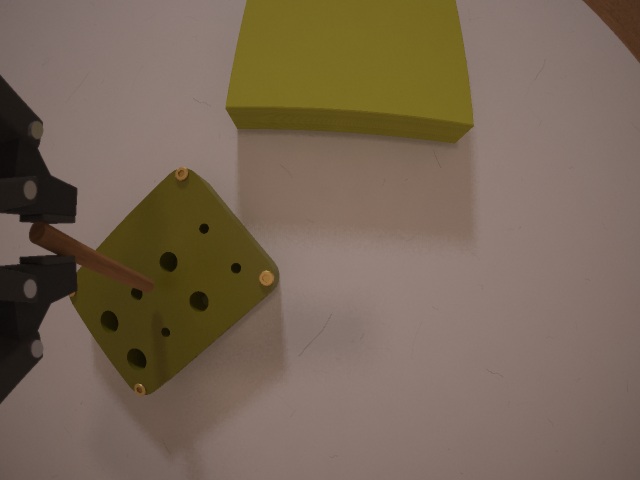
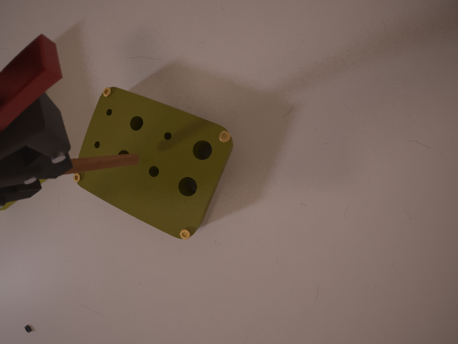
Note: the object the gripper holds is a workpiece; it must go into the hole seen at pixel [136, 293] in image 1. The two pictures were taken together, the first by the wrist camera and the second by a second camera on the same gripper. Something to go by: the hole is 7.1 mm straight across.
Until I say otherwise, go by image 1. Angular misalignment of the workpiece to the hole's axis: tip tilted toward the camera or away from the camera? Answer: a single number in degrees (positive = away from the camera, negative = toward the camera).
4
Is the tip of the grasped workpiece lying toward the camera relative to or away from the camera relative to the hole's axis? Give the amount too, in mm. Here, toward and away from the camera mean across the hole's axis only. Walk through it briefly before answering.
Image 1: tip at (147, 285), hole at (136, 293)
Image 2: tip at (135, 159), hole at (153, 171)
Let g be the gap along the axis, d the offset away from image 1's camera, and s the offset downward in image 1
s ≈ -3.2 mm
In image 1 it looks -5.9 mm out along the axis: 0.52 g + 0.86 d + 0.01 s = -5.9
In image 2 it looks 11.3 mm out along the axis: 0.38 g - 0.48 d - 0.79 s = 11.3
Solving: g = 8.2 mm, d = -11.8 mm
Answer: 11.8 mm toward
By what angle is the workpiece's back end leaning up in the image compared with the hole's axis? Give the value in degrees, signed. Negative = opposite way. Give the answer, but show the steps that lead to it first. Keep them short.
Tip at (147, 285)
50 mm back along its center line: (86, 257)
If it were straight, that would be at (81, 292)
The difference has a component of 34.4 px up in the image
At about 2.98 px/mm, that's 34.4 / 2.98 = 11.5 mm
Its back end leans asin(11.5 / 50) = 13° that way, so its tip points down in the image
Answer: 13
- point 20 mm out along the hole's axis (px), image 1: (115, 296)
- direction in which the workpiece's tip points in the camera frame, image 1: [-0.03, 0.31, 0.95]
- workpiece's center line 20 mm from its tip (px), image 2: (113, 161)
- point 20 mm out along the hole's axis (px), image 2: (140, 172)
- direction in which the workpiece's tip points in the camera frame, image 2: [0.29, -0.11, 0.95]
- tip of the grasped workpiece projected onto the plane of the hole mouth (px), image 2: (140, 159)
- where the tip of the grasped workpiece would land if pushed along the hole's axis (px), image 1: (155, 284)
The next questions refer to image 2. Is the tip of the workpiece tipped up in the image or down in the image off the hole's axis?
up
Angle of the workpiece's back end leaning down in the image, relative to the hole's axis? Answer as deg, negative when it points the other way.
5
